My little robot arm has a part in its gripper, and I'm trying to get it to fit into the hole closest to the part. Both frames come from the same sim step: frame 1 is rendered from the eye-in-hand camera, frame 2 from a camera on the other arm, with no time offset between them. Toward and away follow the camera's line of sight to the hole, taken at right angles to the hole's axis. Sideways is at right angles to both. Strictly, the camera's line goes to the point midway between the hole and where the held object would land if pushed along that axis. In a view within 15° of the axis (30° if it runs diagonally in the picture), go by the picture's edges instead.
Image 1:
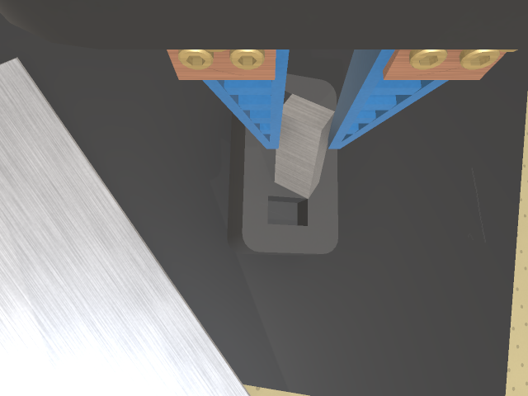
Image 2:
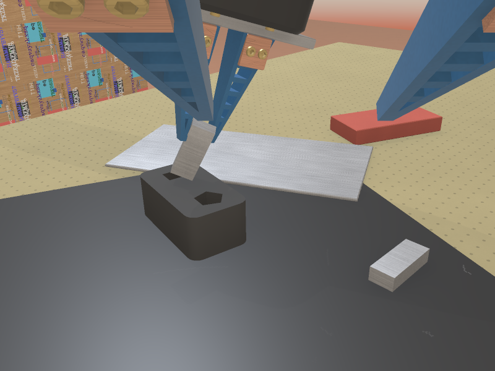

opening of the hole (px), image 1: [288, 211]
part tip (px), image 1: [296, 182]
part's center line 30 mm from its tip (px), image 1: [304, 123]
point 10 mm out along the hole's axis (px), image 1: [298, 207]
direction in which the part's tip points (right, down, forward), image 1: [-0.01, 0.53, 0.85]
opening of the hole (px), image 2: [177, 174]
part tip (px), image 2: [182, 172]
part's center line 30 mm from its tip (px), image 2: [201, 132]
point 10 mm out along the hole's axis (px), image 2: [176, 158]
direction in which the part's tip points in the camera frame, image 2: [-0.42, 0.73, 0.54]
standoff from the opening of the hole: 4.9 mm
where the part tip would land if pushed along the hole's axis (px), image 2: [182, 180]
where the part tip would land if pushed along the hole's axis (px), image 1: [291, 184]
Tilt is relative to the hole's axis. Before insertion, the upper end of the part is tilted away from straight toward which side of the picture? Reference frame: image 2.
Right
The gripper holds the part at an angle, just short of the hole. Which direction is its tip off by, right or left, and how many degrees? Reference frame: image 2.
Left, 24 degrees
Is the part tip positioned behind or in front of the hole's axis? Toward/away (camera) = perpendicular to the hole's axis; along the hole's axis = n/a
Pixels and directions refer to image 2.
in front
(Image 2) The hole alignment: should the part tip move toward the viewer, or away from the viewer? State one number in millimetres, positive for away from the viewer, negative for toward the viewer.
+9.4
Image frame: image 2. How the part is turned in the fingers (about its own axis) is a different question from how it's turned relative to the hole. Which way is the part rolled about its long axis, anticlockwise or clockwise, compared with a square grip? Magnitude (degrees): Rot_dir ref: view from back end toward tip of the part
clockwise, 31 deg
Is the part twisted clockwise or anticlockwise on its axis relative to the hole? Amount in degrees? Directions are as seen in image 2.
clockwise, 33 deg
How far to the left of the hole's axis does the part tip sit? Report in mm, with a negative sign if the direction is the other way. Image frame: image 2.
-2.9
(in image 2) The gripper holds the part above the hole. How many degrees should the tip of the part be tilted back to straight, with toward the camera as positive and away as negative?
+14°
